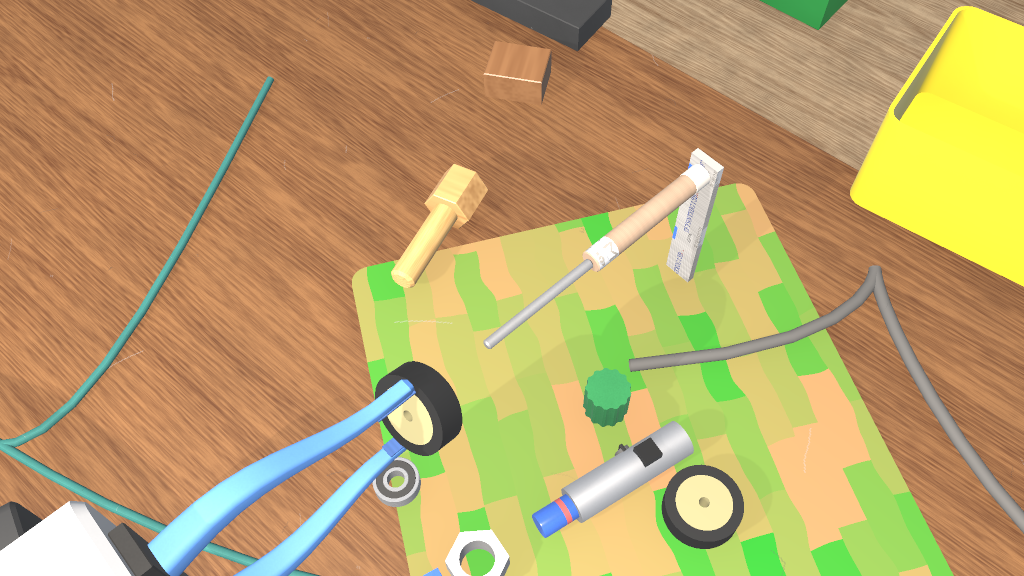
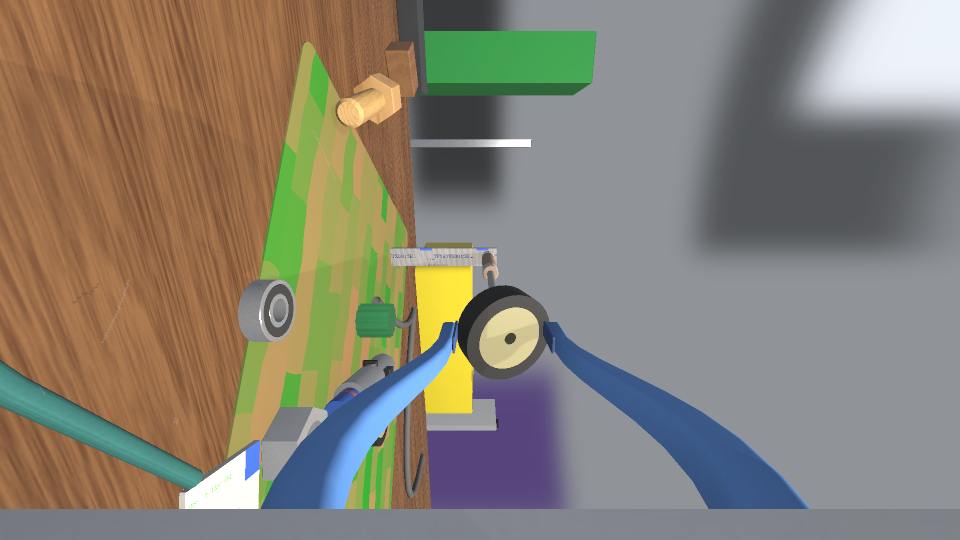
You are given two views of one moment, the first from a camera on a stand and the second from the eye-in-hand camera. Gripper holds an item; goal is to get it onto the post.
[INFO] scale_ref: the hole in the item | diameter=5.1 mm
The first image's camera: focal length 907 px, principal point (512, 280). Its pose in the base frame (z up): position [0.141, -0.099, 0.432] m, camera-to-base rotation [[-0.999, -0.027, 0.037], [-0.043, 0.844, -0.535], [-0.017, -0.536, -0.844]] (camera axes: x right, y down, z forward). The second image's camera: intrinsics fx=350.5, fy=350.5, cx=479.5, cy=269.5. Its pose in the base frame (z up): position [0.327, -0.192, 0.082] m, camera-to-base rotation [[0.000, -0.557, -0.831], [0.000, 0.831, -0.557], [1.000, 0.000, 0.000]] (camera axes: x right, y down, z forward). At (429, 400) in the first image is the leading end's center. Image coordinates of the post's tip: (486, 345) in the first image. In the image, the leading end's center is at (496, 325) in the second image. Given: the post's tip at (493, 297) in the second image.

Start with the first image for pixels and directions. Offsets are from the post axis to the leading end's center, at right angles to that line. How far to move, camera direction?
1 mm away from the camera.
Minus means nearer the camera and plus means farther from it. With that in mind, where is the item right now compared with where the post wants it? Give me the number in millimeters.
-1 mm
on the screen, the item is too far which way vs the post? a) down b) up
a
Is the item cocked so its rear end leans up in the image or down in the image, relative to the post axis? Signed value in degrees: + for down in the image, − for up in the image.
-3
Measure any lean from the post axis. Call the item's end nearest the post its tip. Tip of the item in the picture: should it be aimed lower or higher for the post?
higher
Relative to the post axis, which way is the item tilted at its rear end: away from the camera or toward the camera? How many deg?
Toward, 23 degrees
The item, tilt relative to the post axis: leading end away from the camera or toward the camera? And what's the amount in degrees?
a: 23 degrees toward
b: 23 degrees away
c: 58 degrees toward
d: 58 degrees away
b
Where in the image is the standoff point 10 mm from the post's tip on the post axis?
(468, 359)
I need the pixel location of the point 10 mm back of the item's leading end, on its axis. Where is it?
(412, 412)
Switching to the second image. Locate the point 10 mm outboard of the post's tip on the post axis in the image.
(494, 302)
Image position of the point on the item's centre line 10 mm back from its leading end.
(507, 335)
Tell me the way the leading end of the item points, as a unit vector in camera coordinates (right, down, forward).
[-0.38, -0.28, 0.88]
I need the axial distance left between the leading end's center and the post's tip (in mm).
34 mm
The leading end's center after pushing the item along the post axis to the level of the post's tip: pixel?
(493, 303)
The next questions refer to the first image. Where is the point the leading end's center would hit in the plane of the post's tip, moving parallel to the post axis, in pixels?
(491, 350)
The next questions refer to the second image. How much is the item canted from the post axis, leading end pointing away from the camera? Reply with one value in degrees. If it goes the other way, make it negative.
-10
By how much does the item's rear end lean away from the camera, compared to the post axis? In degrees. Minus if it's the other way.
10
